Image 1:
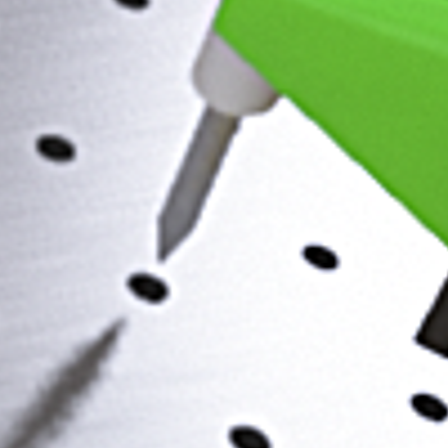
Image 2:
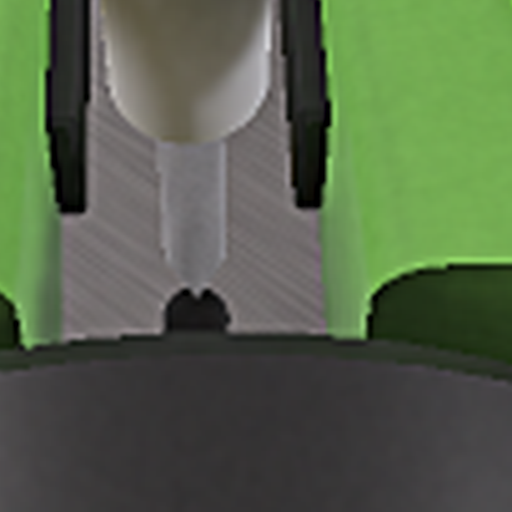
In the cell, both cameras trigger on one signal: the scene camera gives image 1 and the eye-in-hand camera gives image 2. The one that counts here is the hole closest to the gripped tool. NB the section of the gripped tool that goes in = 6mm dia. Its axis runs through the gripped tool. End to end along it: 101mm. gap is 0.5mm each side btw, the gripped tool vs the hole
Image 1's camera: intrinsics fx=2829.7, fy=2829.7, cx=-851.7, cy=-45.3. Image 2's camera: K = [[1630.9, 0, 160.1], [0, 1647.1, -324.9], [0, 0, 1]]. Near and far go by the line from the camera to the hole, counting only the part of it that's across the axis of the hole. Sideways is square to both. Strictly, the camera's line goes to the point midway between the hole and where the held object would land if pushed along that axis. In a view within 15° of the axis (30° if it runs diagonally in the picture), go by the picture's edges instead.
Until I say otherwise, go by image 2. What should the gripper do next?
It's lined up and straight, so slide it straight in.
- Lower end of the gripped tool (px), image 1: (159, 262)
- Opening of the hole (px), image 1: (148, 287)
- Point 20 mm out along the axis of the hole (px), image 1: (184, 204)
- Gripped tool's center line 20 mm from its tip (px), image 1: (196, 177)
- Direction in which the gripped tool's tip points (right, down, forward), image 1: [-0.04, 0.74, 0.68]
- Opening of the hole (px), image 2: (196, 319)
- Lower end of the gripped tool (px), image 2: (196, 292)
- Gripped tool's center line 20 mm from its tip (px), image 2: (193, 192)
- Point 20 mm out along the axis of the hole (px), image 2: (193, 225)
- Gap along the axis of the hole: 6 mm
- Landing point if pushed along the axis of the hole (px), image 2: (197, 319)
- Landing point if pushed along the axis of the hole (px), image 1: (148, 287)
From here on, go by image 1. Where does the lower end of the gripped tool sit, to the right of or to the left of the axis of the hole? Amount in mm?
0 mm
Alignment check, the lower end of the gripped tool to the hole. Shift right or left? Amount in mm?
0 mm
